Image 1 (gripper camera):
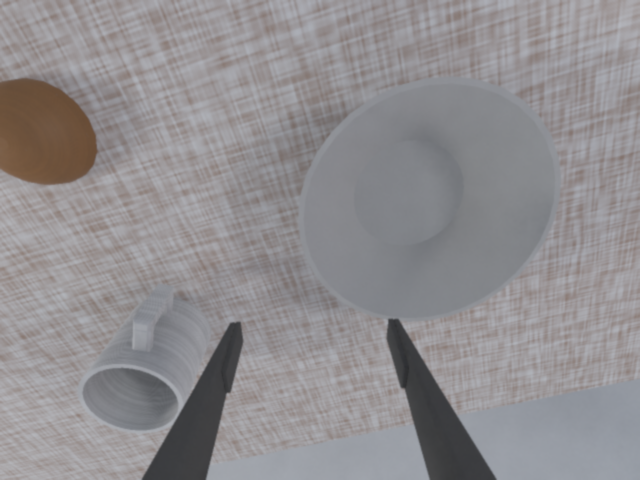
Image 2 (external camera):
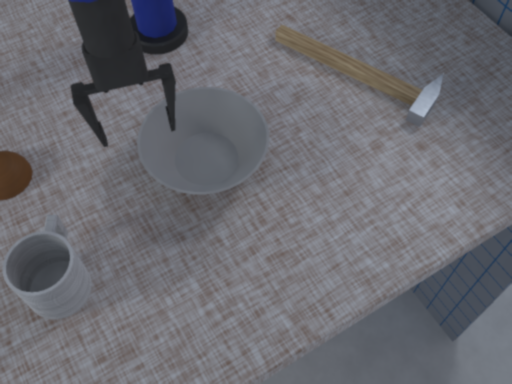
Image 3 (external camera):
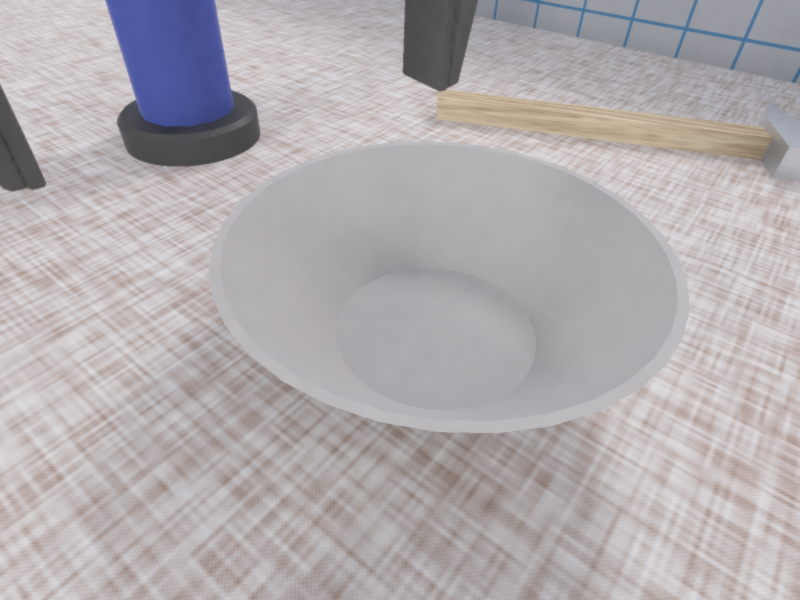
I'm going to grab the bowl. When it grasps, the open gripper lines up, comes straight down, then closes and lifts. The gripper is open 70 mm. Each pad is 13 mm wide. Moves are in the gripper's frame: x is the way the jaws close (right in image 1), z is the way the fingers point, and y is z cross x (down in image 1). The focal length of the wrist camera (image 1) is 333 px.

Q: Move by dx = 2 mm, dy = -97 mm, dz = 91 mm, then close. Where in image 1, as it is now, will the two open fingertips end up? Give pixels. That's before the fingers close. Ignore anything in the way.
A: (254, 100) and (371, 99)

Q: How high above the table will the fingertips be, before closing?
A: 29 mm

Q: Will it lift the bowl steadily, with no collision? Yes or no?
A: No

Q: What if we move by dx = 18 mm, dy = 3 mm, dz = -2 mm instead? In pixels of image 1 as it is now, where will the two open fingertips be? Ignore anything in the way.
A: (280, 337) and (424, 334)

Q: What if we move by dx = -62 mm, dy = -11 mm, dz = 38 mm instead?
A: (141, 271) and (265, 269)
